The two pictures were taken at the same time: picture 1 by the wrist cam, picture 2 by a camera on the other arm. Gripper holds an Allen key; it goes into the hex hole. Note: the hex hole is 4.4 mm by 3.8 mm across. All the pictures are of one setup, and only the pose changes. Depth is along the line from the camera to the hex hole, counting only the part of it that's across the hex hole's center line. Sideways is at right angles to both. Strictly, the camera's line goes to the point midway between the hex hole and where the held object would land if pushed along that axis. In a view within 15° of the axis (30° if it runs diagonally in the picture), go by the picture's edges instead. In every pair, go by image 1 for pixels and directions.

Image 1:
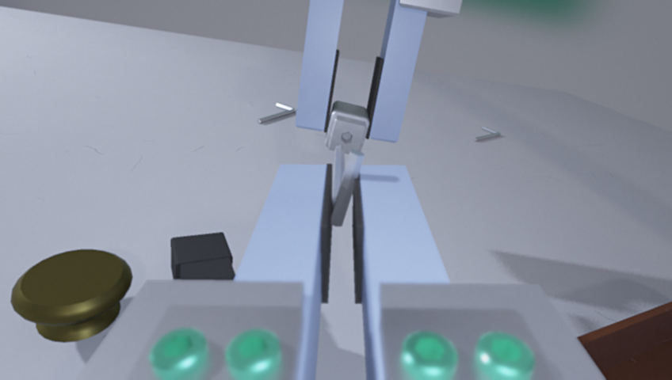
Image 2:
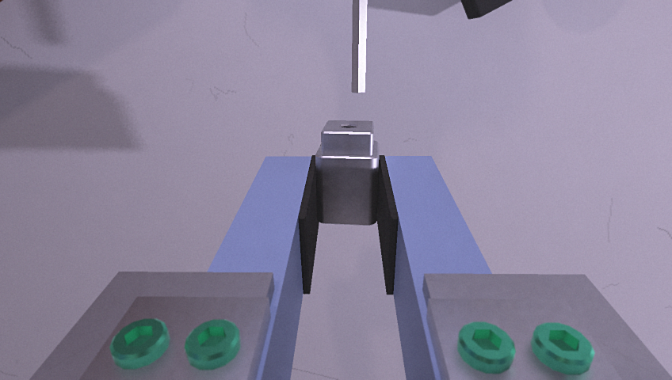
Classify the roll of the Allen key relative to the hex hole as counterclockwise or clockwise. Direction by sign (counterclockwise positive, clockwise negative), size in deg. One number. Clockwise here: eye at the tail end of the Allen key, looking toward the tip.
-2
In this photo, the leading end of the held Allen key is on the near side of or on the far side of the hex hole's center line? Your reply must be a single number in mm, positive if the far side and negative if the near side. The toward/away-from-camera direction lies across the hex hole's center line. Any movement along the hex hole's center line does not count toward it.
1.8
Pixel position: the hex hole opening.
[346, 138]
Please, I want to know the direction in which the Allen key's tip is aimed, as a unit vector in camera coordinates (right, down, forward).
[0.01, -0.42, 0.91]

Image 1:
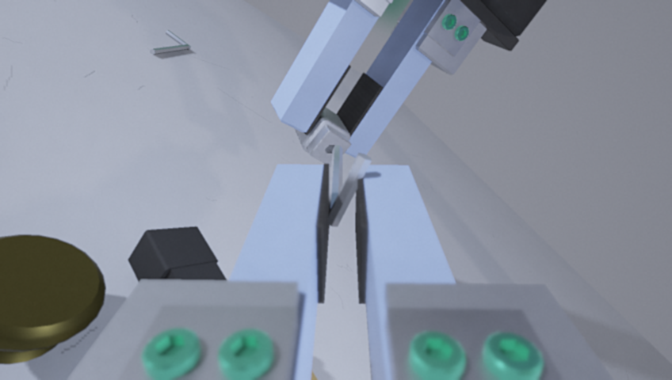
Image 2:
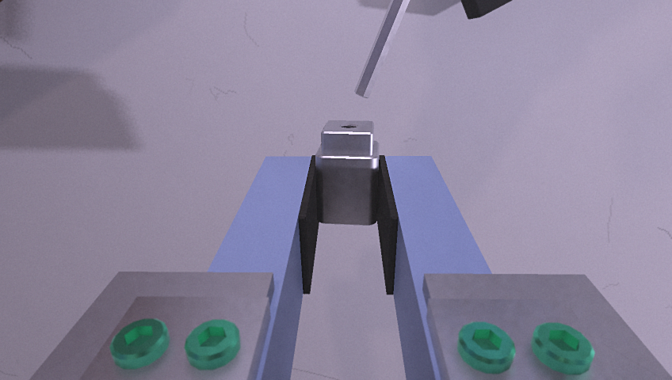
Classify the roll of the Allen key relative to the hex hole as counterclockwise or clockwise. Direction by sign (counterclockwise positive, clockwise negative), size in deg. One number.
15
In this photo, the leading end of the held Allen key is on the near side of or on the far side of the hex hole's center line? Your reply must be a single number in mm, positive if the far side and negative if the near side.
-4.7
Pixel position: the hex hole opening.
[330, 149]
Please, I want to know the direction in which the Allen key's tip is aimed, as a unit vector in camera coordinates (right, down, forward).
[0.01, -0.42, 0.91]

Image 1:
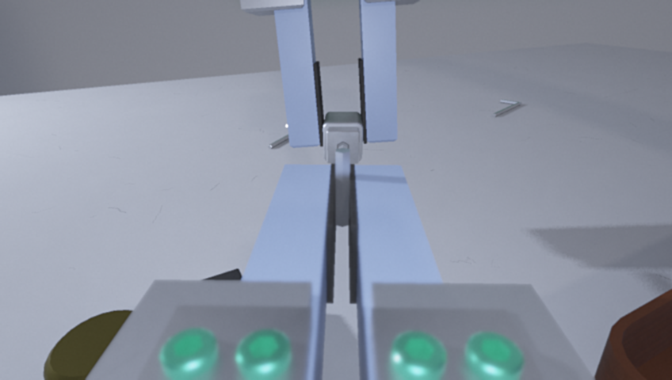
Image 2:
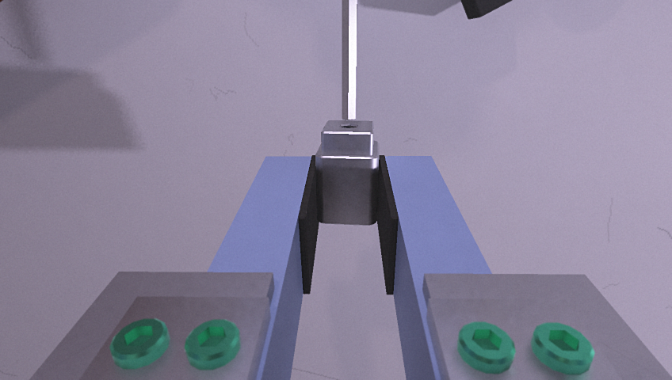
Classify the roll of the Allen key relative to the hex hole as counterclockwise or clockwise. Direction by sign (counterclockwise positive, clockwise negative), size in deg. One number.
0
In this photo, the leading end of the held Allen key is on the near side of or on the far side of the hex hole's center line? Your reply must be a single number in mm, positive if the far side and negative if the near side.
0.0
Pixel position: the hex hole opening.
[342, 147]
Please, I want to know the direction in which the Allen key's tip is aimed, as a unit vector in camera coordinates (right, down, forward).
[0.01, -0.42, 0.91]
